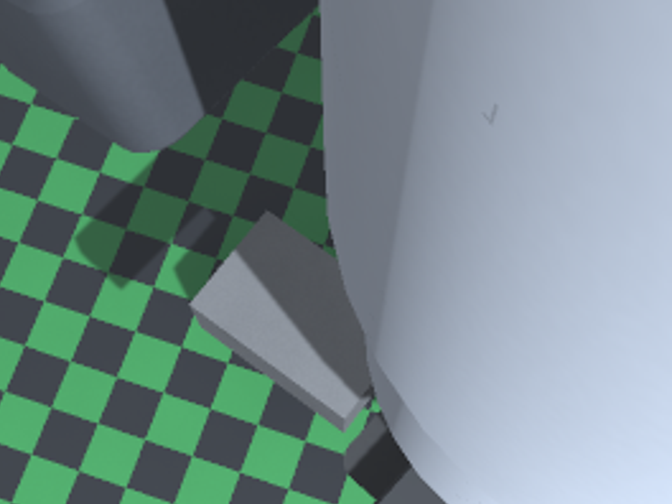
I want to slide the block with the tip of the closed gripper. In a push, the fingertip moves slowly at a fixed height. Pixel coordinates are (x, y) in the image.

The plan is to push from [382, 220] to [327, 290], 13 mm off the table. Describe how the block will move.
It slides along with almost no turn.
